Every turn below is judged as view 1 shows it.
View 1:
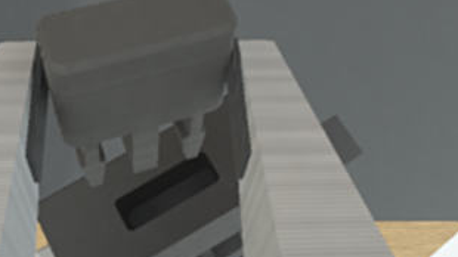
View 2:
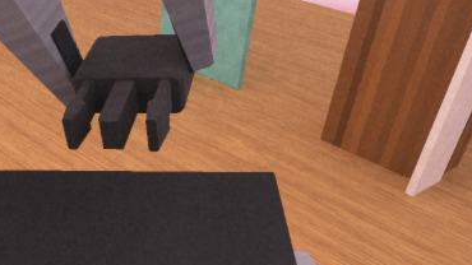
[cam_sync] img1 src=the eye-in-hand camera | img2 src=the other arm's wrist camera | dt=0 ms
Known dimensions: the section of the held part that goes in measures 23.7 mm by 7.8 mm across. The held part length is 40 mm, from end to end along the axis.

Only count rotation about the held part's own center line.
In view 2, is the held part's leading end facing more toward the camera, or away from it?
Toward

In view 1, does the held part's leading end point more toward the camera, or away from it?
Away

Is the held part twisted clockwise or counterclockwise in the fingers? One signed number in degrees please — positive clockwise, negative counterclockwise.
-17.0
